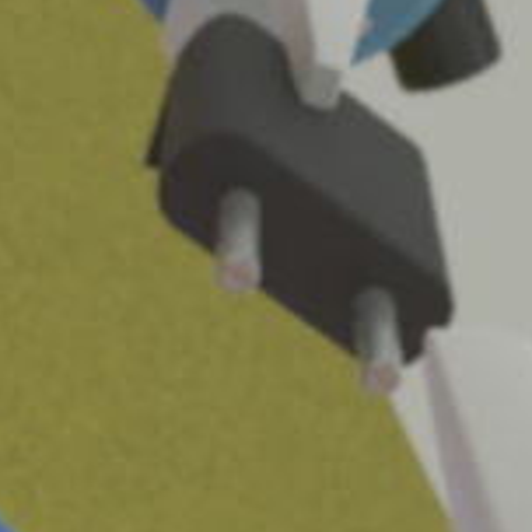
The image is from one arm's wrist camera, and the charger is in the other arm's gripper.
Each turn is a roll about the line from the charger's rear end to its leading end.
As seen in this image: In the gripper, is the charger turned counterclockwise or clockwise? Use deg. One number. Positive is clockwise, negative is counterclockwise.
21
